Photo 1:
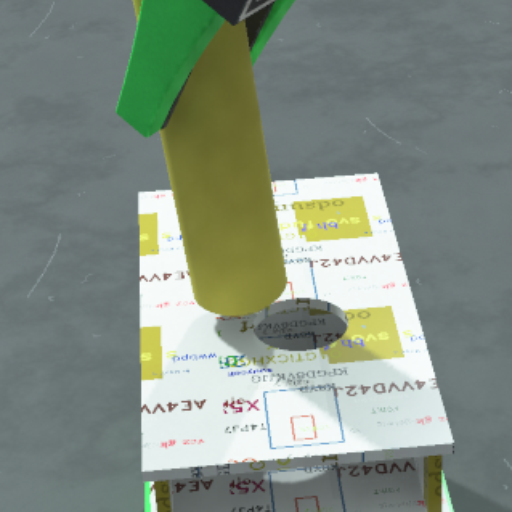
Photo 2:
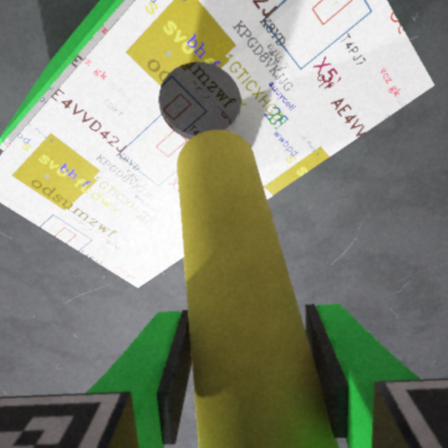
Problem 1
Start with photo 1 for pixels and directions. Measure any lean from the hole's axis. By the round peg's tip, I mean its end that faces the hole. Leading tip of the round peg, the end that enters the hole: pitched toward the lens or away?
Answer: Away
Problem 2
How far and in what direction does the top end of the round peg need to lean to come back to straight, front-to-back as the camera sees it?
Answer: 5° away from the camera
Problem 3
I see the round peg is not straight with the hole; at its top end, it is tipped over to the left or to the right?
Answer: It is tipped to the left.
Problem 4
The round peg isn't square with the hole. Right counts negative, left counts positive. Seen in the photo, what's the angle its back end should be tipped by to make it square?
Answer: -5°
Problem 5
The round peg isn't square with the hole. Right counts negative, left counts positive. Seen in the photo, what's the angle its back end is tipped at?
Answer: 5°
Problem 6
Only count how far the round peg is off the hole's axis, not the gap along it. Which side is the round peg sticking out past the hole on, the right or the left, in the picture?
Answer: left
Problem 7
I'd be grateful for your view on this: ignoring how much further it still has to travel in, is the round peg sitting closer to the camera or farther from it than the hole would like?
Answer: farther
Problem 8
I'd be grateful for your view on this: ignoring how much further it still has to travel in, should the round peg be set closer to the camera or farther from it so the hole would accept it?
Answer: closer
